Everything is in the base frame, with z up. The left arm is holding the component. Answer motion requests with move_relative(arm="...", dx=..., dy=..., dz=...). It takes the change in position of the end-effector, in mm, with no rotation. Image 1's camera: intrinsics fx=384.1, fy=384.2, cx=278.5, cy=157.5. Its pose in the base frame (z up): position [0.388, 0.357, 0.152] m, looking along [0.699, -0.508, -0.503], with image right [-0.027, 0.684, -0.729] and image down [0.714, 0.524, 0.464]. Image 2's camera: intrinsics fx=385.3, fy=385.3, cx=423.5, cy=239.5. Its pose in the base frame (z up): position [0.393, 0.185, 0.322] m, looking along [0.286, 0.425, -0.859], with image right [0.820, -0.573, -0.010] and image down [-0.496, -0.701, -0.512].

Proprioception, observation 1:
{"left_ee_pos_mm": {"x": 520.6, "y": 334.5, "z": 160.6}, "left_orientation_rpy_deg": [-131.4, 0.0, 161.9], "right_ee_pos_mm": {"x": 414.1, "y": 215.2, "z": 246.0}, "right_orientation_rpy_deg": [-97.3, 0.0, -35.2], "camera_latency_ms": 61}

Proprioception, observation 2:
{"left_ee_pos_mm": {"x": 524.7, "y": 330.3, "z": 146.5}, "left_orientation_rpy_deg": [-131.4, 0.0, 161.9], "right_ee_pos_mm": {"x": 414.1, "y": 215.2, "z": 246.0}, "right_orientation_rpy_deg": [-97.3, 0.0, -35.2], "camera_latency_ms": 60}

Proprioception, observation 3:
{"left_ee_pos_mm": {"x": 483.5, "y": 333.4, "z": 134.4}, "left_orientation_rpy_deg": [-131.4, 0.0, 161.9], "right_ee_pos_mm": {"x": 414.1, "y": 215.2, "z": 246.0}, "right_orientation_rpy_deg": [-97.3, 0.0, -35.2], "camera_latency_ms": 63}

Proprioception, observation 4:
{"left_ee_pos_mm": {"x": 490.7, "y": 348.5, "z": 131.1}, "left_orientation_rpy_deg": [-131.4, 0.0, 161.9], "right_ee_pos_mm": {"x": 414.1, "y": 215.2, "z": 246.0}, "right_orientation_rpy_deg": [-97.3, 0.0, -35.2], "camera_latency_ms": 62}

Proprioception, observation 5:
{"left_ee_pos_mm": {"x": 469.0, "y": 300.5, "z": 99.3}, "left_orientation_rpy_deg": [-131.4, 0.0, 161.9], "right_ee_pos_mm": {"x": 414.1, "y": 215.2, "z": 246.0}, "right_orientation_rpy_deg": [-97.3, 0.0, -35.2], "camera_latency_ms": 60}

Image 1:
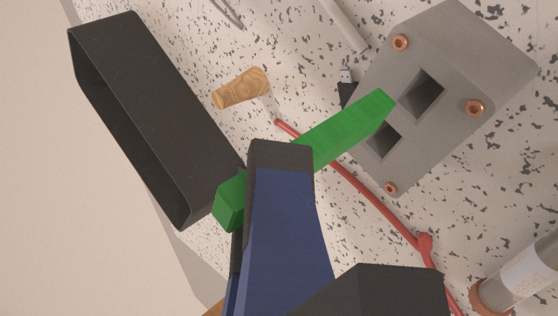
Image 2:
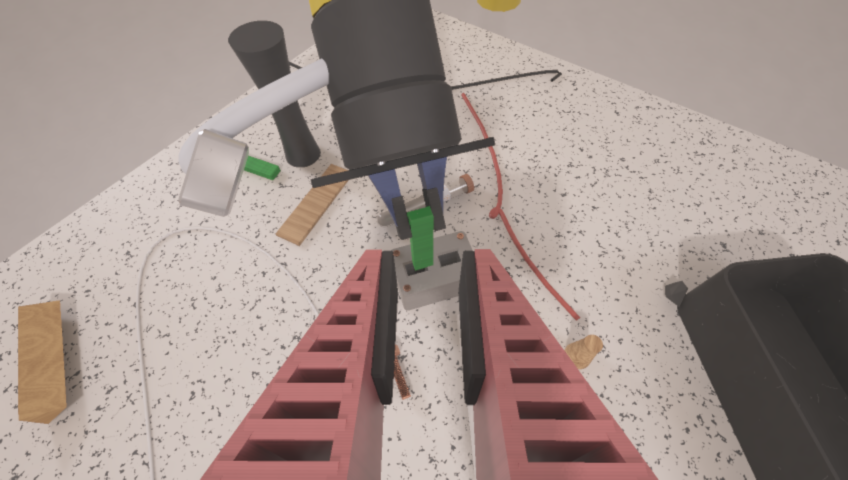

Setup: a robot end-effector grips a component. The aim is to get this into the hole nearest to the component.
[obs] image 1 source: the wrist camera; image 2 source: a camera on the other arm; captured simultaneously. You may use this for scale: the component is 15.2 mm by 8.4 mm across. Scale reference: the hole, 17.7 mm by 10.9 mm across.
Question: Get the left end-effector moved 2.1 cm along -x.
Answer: move_relative(arm="left", dx=-21.0, dy=0.0, dz=0.0)
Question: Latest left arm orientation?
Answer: [-131.4, 0.0, 161.9]
